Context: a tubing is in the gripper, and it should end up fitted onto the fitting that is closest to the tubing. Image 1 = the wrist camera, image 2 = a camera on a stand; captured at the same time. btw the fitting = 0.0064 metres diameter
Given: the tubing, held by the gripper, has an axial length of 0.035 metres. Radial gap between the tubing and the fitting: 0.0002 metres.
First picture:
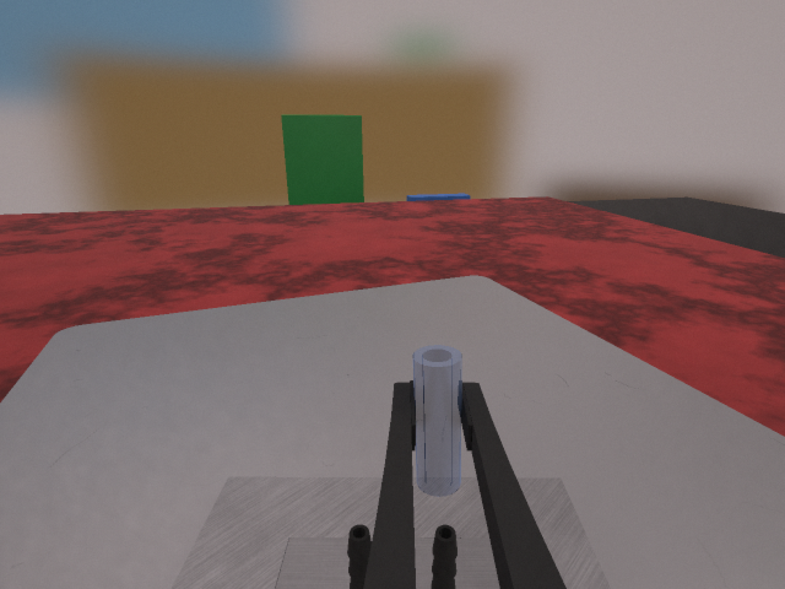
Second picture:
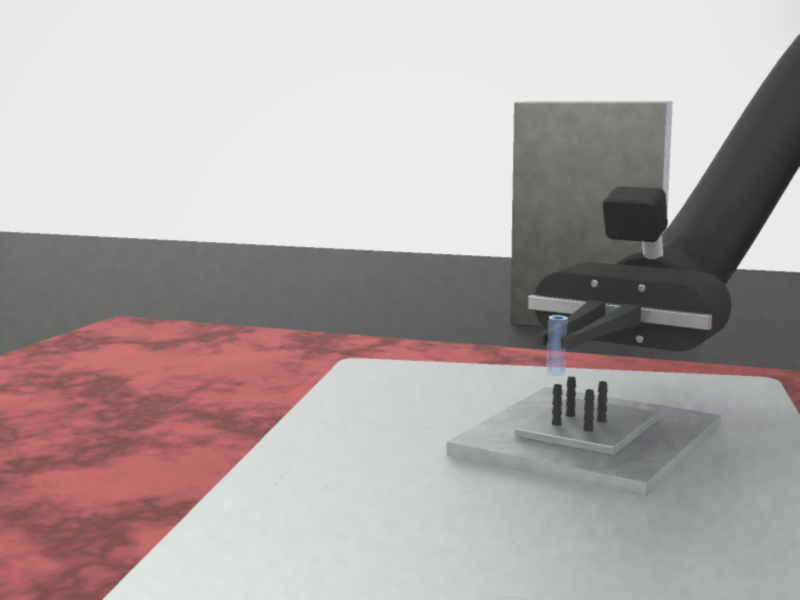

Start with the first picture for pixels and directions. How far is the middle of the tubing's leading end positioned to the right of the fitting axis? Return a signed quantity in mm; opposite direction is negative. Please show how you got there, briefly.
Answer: Leading end at x=438, y=481, fitting at x=445, y=533
Gap along the axis ≈ 9.5 mm
Pushed straight on, it lands at x=437, y=510
Its miss has a component of 9.0 px to the left
Scale that way ≈ 3.96 px/mm
Offset = 9.0 / 3.96 = 2.3 mm
=> -2.3

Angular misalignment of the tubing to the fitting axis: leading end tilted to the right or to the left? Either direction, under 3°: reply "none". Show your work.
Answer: Leading end at x=438, y=481
30 mm back along its center line: x=437, y=376
If it were straight, that would be at x=442, y=377
The difference has a component of 4.8 px to the left
At about 4.32 px/mm, that's 4.8 / 4.32 = 1.1 mm
Its upper end leans asin(1.1 / 30) = 2° that way, so its leading end points to the right
=> none

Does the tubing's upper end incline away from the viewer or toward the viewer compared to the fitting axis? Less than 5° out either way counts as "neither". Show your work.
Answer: If it were straight, the tubing would be seen about 48° from end-on
It's seen about 49° from end-on
Its upper end leans 49 - 48 = 1° away from the viewer, so its leading end points toward the viewer
=> neither

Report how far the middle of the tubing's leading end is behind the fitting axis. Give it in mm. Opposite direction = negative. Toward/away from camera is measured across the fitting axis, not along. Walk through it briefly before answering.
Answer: The first picture: leading end at x=438, y=481, fitting at x=445, y=533
The second picture: leading end at x=555, y=373, fitting at x=557, y=385
Let g be the gap along the axis, d the offset away from the first picture's camera, and s the offset to the right in the first picture
s ≈ -2.3 mm
In the first picture it looks 11.5 mm out along the axis: 0.67 g + 0.74 d + 0.01 s = 11.5
In the second picture it looks 7.2 mm out along the axis: 0.96 g - 0.24 d + 0.14 s = 7.2
Solving: g = 9.6 mm, d = 6.9 mm
=> 6.9

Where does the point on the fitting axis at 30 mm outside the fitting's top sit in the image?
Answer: x=450, y=431

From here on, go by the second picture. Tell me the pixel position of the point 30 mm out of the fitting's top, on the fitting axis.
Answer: x=558, y=338

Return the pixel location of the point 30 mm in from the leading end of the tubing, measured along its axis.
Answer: x=557, y=326

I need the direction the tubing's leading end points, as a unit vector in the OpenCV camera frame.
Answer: [-0.01, 0.97, 0.24]

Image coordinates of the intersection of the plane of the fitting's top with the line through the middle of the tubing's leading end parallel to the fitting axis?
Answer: x=555, y=388

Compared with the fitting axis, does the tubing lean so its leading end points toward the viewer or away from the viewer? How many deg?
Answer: Away, 2°

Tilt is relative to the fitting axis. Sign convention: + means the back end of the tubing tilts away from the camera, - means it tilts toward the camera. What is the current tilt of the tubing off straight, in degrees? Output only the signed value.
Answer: -2
